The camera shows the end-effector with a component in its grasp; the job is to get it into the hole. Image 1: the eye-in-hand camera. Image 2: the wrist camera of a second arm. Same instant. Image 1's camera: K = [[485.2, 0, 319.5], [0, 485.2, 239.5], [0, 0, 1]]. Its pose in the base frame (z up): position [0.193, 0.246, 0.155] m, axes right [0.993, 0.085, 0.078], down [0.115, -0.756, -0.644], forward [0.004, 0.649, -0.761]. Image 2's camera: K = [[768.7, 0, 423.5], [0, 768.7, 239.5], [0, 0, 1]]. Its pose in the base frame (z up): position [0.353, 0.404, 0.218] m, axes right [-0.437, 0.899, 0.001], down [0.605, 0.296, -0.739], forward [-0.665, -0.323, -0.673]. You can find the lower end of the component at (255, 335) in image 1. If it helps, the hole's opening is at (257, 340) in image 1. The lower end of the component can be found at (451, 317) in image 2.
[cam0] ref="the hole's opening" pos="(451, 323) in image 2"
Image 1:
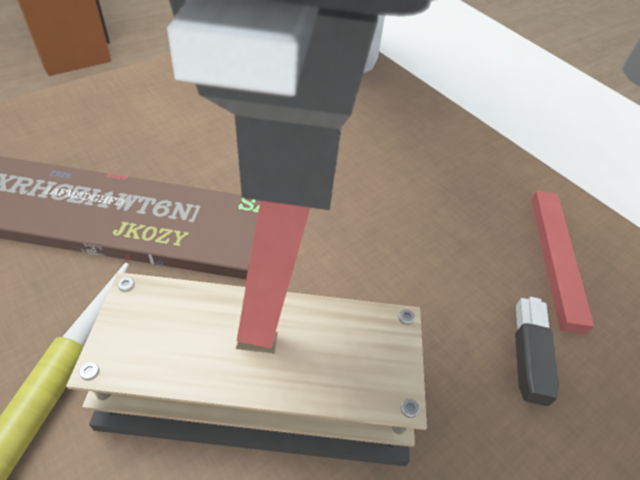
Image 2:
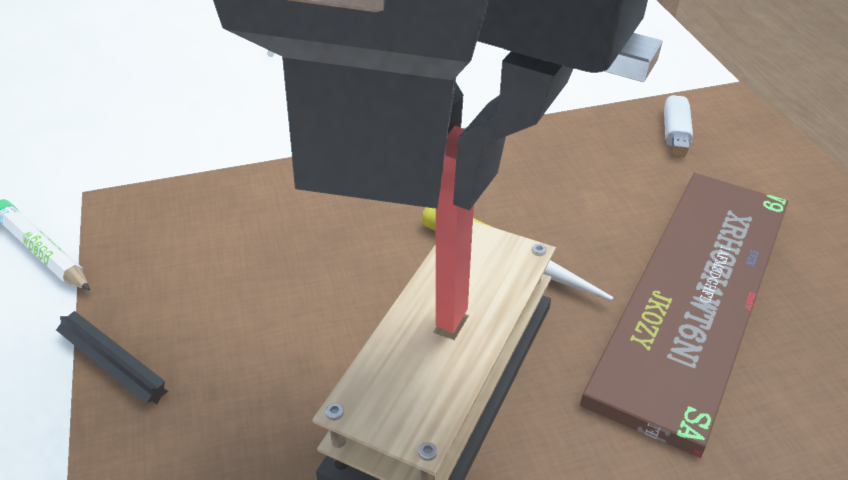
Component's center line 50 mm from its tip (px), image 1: (276, 241)
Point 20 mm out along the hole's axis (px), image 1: (255, 309)
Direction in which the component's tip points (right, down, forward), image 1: [-0.21, 0.66, 0.72]
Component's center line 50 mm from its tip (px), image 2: (454, 230)
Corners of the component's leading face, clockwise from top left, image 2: (450, 301), (468, 308), (453, 333), (435, 325)
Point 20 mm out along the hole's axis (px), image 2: (452, 286)
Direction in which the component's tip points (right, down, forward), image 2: [0.01, 0.64, 0.77]
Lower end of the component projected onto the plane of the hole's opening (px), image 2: (451, 322)
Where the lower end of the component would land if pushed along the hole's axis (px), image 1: (256, 339)
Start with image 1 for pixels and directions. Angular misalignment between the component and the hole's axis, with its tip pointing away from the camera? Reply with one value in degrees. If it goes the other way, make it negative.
-1
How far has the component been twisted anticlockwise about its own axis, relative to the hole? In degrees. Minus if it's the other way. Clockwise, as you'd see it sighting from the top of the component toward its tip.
-2
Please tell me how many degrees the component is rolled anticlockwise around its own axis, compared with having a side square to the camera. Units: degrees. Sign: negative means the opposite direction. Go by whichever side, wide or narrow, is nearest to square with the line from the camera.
-1
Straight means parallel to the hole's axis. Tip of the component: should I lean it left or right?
Right.
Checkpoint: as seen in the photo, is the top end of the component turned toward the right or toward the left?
right
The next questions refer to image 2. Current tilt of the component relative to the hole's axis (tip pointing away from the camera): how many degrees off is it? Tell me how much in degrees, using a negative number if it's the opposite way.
8
